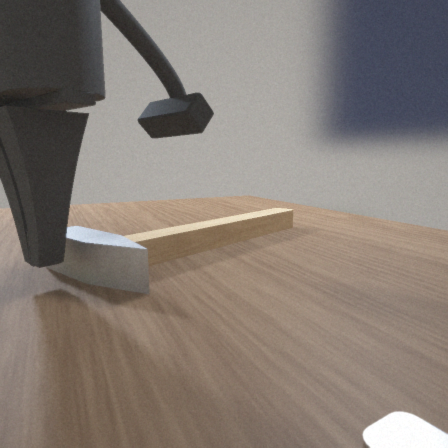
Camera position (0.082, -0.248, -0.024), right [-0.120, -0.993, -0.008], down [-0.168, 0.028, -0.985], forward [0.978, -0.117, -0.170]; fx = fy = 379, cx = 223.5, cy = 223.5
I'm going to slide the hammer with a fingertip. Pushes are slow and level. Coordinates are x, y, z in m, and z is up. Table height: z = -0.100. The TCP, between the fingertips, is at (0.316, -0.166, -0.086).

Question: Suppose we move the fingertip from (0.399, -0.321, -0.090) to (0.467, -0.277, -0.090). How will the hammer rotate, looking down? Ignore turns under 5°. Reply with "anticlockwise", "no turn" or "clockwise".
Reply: anticlockwise
